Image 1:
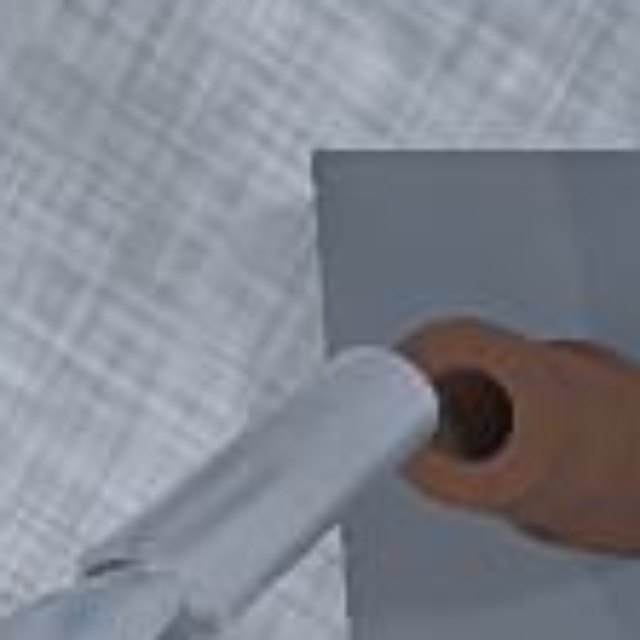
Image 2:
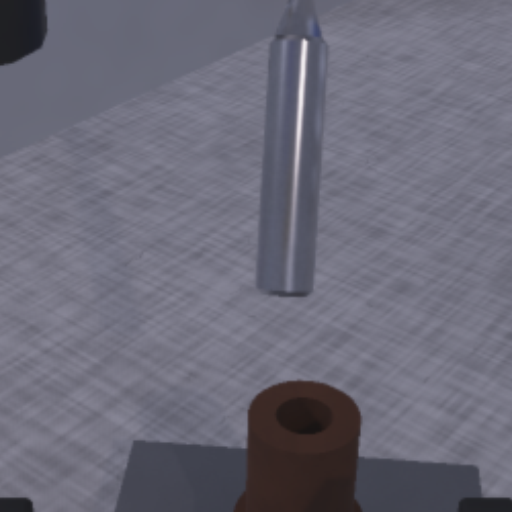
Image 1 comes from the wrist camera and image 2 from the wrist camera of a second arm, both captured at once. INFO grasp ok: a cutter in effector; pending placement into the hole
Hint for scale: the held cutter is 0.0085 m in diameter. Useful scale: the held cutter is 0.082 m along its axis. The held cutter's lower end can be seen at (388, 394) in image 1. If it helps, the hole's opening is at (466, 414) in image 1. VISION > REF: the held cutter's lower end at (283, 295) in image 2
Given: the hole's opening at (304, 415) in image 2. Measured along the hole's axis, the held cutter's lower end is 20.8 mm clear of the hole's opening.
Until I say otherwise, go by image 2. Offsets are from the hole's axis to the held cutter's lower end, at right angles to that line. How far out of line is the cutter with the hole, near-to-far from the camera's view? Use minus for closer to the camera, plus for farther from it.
+1.5 mm
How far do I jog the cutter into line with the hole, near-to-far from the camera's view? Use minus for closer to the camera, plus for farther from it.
-1.5 mm
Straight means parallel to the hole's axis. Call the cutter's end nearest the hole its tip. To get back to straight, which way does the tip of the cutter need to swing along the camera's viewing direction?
Away from the camera
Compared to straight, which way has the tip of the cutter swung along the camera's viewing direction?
Toward the camera
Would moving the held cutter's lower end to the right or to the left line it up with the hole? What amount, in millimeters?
right, 4.0 mm
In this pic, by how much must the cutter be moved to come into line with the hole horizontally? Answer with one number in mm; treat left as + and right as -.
-4.0 mm
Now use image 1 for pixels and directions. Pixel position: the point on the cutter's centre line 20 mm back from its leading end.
(266, 498)
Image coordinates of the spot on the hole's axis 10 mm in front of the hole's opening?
(408, 397)
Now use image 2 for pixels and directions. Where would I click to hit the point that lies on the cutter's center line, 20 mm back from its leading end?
(292, 156)
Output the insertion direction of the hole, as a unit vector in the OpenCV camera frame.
[-0.02, 0.85, 0.52]
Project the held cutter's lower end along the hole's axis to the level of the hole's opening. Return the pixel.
(278, 407)
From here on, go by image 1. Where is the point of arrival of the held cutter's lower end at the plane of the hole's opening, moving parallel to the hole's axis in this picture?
(511, 429)
